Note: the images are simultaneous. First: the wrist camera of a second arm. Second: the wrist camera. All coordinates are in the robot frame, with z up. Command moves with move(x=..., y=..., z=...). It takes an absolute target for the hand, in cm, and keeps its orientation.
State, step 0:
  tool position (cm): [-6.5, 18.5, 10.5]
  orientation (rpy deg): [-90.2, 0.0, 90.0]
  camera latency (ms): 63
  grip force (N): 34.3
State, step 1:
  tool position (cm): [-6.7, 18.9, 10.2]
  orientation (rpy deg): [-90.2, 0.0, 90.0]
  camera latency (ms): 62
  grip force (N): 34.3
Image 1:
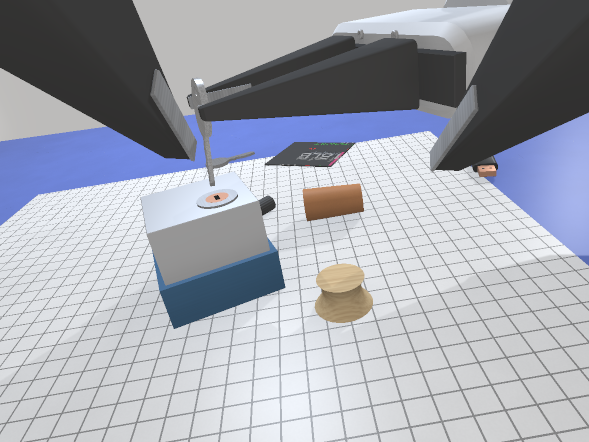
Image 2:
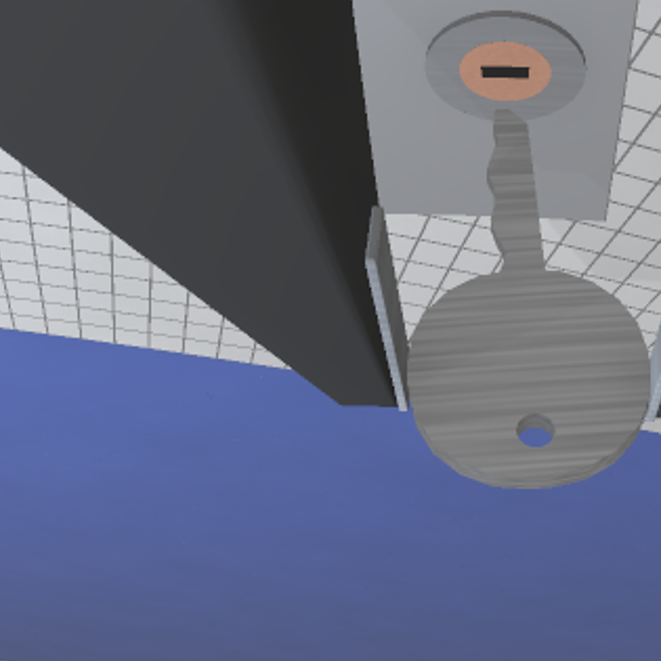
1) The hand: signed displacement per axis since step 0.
[-0.2, 0.4, -0.3]

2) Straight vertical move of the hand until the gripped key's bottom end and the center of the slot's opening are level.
move(x=-6.7, y=18.9, z=9.5)
